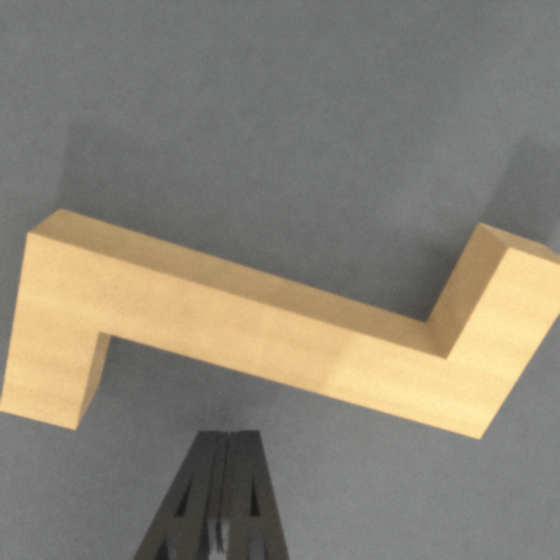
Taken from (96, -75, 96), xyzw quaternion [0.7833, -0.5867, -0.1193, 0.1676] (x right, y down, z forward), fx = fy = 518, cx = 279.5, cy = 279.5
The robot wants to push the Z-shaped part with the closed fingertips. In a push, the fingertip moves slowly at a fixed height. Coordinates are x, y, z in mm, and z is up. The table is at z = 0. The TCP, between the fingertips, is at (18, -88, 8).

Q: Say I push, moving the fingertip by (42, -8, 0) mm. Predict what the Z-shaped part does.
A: It slides, and turns counterclockwise by about 20° (seen from above).

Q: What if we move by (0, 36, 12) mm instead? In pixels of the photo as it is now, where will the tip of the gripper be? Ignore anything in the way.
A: (40, 449)
